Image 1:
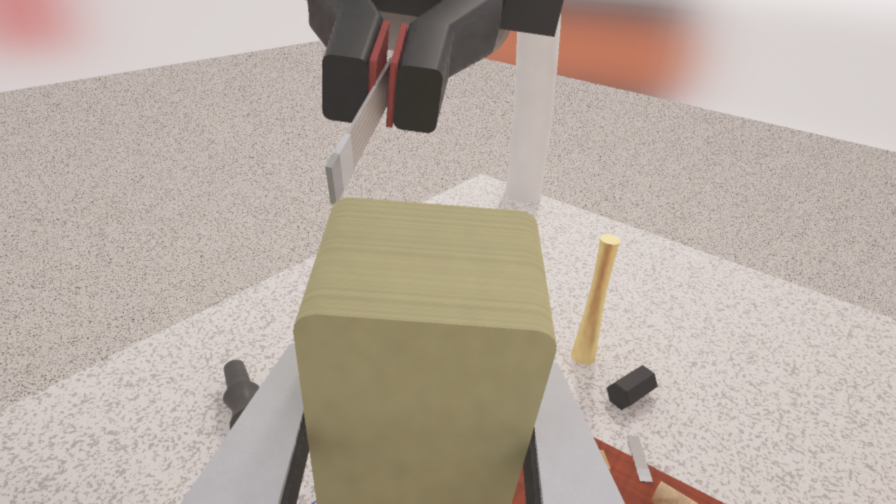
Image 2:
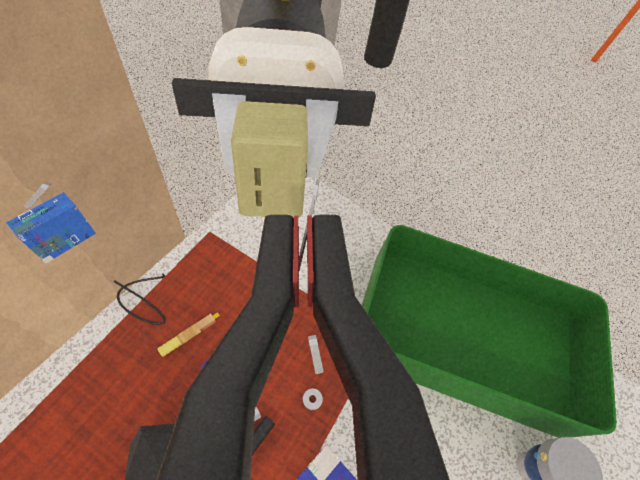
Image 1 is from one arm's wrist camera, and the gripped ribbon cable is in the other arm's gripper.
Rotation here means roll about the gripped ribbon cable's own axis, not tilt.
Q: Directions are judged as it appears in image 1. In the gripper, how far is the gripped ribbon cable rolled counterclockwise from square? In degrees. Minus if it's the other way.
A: 5
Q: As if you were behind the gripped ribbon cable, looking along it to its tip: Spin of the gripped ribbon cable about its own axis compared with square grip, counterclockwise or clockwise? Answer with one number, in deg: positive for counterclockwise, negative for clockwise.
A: -5
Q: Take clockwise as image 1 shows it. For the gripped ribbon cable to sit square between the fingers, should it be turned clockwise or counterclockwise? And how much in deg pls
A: 5° clockwise
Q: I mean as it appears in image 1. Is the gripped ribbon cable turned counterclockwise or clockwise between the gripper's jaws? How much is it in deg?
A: 5° counterclockwise
